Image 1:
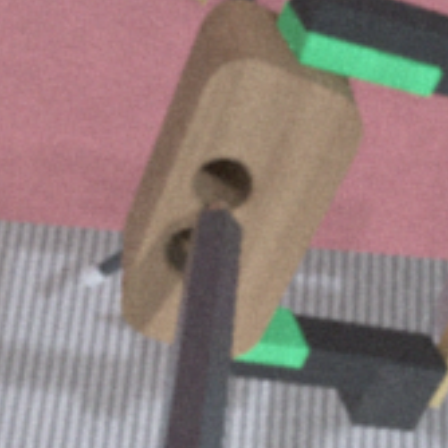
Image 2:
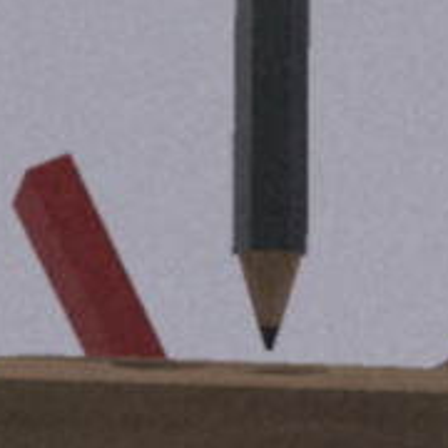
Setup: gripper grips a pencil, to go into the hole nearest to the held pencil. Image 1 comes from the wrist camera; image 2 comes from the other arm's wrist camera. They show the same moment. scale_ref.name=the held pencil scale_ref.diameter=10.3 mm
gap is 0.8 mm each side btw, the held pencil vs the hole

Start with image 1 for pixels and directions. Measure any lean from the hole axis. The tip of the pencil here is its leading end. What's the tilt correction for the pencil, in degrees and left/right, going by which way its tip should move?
6° left

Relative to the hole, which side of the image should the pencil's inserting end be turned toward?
Left

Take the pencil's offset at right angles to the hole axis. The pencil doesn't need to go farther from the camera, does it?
No, it doesn't.
